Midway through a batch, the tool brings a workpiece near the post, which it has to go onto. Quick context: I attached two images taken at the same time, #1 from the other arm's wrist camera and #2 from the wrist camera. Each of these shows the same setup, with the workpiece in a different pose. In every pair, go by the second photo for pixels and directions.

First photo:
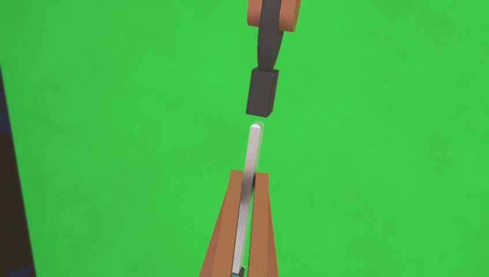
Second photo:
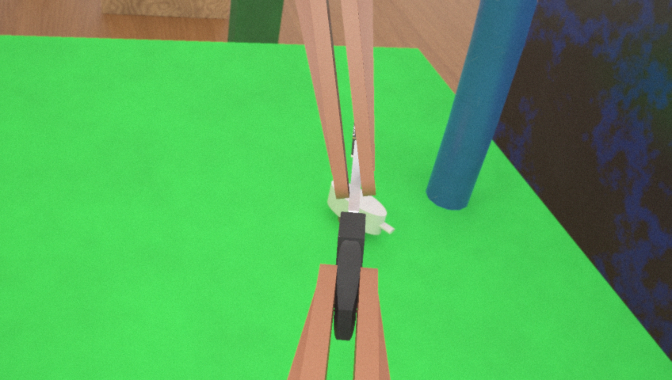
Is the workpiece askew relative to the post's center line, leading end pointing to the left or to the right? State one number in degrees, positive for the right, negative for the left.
0
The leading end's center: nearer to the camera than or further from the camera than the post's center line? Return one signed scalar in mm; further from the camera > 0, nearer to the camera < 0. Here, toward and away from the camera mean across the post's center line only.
0.0

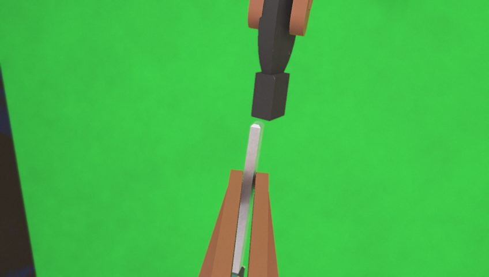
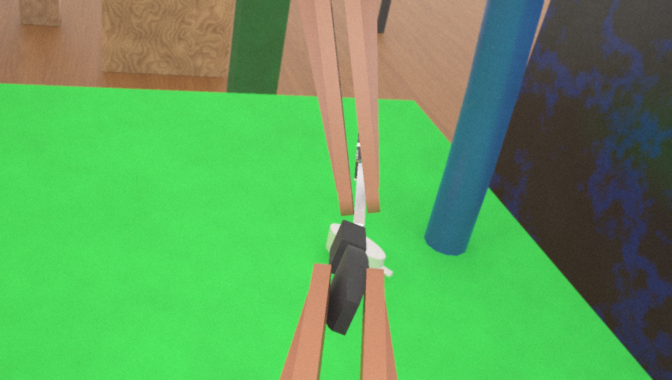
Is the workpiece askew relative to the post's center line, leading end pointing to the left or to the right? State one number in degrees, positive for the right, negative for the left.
-2

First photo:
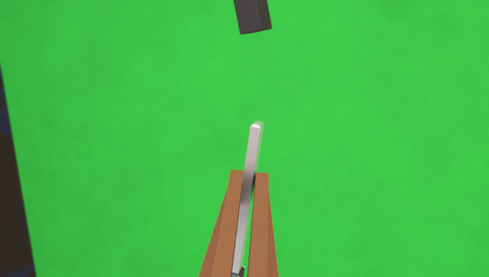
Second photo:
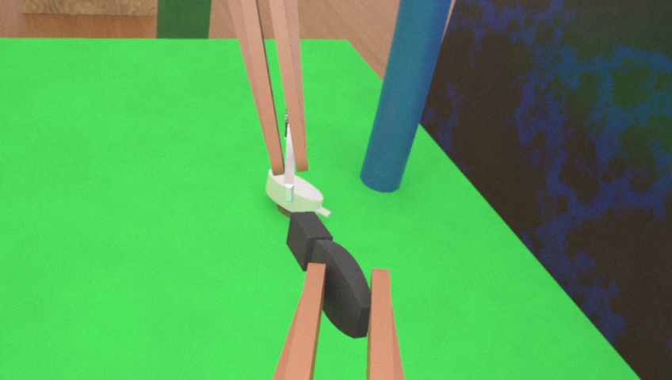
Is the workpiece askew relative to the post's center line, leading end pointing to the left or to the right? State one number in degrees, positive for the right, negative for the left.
-20
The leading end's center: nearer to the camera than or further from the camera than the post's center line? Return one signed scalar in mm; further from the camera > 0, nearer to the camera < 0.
-4.9

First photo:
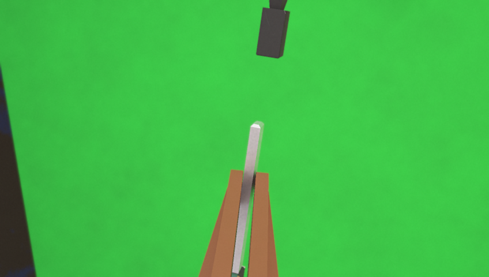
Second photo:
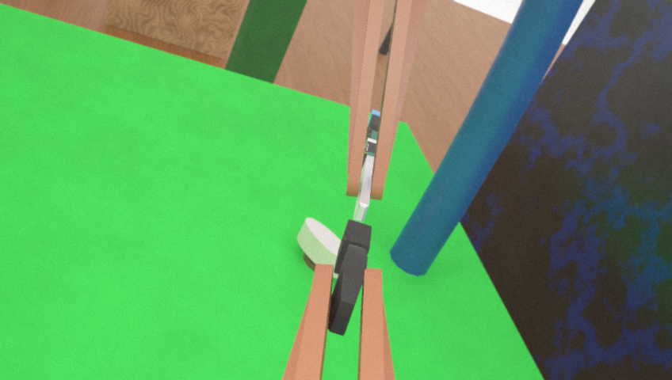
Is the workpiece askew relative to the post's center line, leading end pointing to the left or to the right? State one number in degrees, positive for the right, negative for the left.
0
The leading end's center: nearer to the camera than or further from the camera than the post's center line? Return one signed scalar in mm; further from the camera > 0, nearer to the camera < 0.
-1.1
